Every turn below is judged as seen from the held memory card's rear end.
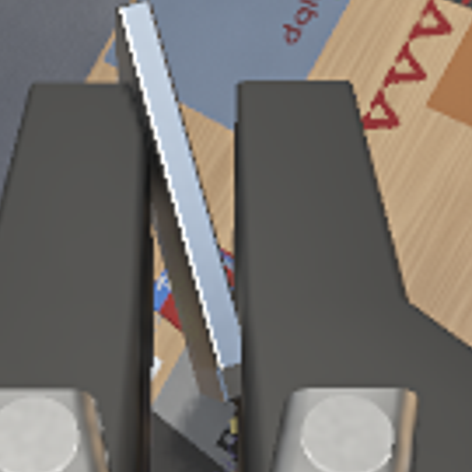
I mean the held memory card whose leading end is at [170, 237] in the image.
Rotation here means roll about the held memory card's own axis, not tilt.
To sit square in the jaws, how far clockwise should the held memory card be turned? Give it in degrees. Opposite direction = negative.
15
